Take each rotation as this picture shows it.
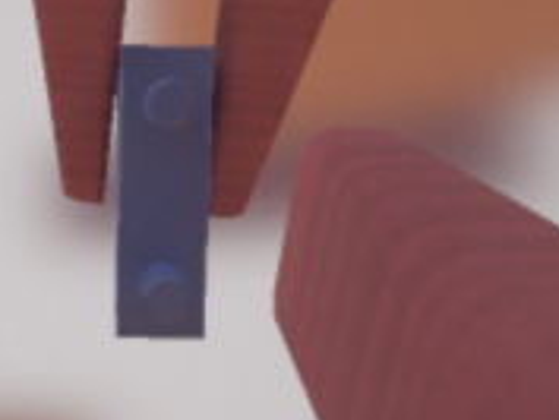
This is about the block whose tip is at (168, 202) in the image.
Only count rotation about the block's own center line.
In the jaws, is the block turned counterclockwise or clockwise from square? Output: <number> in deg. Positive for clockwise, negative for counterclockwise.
-6

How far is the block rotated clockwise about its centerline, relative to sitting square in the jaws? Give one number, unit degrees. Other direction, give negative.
-6
